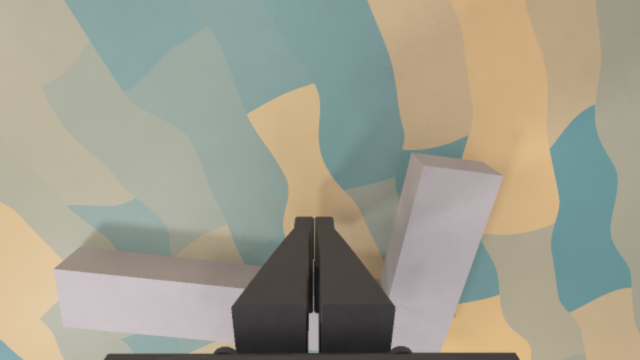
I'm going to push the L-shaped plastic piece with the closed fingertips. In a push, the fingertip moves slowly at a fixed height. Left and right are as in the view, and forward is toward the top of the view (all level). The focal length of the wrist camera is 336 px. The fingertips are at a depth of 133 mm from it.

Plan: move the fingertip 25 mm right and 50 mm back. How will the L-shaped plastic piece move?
It slides, and turns clockwise by about 15° (seen from above).

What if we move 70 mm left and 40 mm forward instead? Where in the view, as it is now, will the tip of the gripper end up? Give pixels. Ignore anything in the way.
(112, 137)

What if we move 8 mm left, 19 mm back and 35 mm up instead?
(288, 346)
